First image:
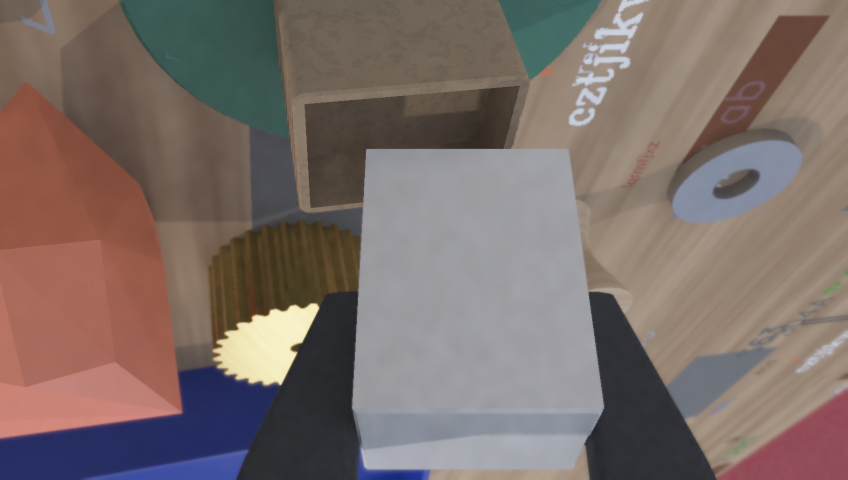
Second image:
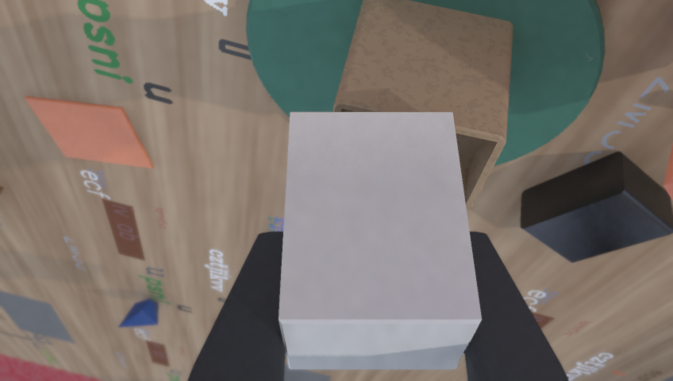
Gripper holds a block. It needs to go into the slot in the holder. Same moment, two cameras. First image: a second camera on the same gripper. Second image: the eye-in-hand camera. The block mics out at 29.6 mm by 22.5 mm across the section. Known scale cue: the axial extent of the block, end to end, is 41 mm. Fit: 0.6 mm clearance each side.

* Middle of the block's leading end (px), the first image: [464, 193]
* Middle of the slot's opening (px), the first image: [409, 150]
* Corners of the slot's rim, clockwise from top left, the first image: [304, 104], [520, 85], [493, 187], [310, 208]
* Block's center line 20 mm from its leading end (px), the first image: [468, 303]
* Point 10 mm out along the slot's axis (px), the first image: [422, 202]
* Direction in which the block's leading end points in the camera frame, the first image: [0.00, -0.83, 0.56]
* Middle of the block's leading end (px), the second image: [368, 148]
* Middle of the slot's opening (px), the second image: [407, 160]
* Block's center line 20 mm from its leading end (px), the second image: [371, 236]
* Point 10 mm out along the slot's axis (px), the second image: [400, 199]
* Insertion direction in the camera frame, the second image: [0.20, -0.81, 0.55]
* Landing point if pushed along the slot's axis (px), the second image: [372, 132]
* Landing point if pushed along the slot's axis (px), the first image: [458, 173]
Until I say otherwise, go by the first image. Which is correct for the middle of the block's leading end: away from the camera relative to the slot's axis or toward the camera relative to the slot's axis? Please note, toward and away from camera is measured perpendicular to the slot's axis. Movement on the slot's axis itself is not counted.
Away
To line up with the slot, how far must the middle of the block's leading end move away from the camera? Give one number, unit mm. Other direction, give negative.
-8.8
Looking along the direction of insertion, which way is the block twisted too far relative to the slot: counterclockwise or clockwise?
counterclockwise
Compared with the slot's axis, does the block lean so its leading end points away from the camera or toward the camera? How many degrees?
2 degrees away
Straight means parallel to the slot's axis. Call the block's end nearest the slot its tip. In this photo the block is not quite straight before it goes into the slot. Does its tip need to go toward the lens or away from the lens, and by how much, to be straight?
Toward the lens, 2°
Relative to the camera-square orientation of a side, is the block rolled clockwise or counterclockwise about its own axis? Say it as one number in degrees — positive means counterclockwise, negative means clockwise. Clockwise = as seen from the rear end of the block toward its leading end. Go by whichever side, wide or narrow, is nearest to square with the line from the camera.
-4
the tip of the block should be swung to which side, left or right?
left
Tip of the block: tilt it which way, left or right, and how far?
11° to the left
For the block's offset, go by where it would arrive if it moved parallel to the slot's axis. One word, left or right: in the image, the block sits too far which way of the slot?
right
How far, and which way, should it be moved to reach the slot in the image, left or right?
6.5 mm left
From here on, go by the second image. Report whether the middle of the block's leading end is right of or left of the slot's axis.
Left
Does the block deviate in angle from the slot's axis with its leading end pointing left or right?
Left
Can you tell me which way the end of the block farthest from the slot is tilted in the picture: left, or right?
Right
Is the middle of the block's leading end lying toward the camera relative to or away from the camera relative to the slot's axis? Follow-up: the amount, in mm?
7.1 mm toward
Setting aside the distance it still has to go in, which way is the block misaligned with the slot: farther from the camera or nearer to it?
Nearer
